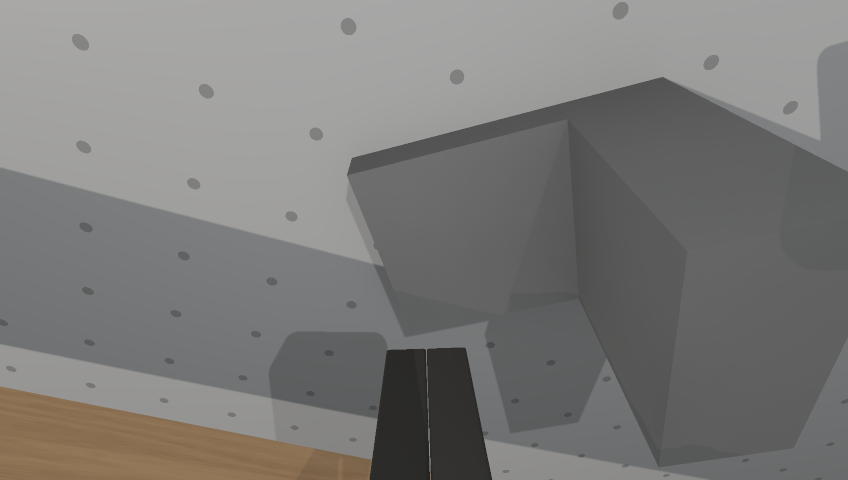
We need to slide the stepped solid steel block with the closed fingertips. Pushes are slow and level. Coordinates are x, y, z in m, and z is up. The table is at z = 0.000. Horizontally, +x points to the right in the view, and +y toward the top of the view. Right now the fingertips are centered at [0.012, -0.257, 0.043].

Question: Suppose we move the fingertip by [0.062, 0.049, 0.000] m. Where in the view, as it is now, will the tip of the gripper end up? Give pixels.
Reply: [798, 181]

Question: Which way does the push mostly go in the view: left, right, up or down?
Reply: right

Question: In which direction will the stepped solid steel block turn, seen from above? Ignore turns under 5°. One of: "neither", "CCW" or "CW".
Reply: CW
